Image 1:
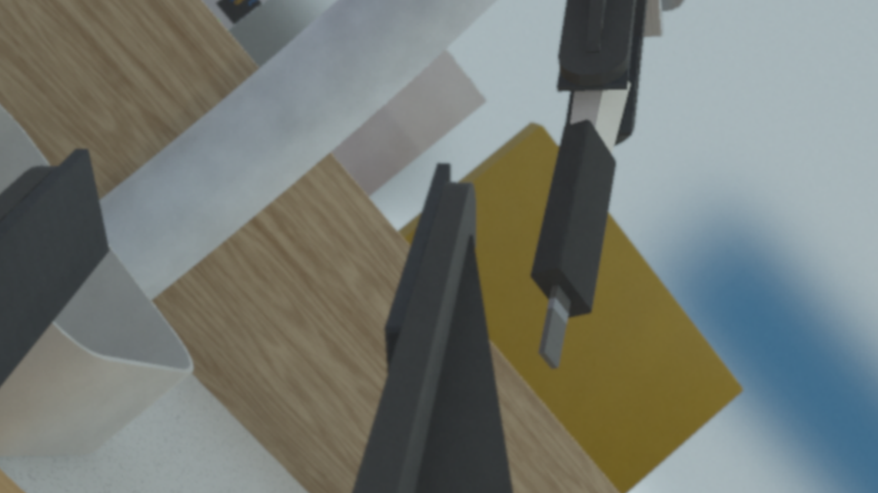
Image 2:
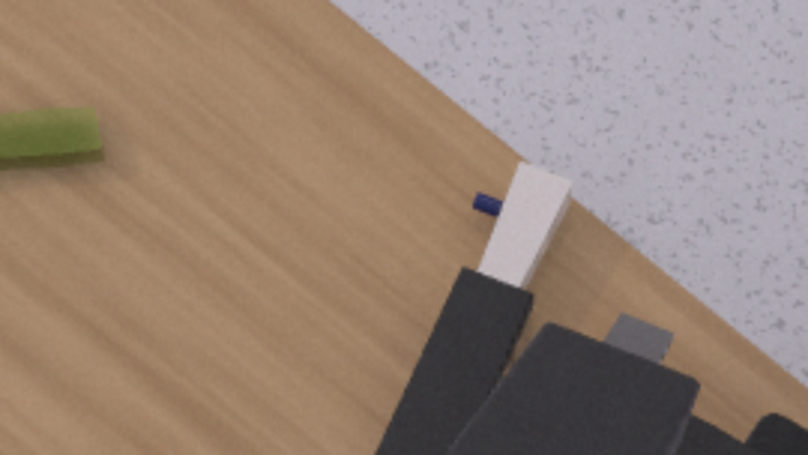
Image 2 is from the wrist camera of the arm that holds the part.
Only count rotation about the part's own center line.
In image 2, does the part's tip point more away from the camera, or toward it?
Away
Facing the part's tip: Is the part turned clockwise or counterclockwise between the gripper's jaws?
Counterclockwise
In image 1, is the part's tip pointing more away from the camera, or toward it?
Toward
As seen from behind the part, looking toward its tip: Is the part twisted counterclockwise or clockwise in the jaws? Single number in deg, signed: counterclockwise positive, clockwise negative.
-21
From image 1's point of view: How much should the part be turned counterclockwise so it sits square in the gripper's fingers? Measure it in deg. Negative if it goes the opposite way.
-21
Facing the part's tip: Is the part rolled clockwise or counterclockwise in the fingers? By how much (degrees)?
Counterclockwise, 21°
